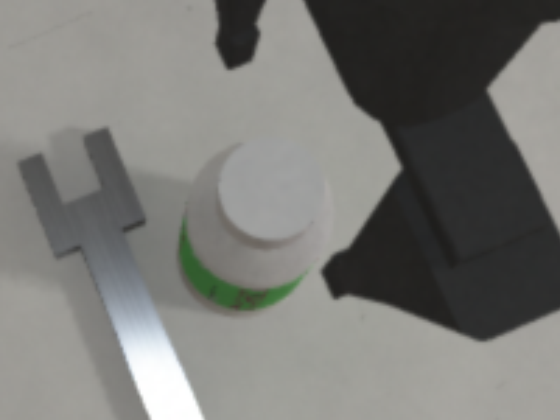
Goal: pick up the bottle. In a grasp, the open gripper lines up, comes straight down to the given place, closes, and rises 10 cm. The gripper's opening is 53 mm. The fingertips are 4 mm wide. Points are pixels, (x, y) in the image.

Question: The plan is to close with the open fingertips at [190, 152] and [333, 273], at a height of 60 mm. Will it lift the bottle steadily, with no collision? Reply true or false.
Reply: true
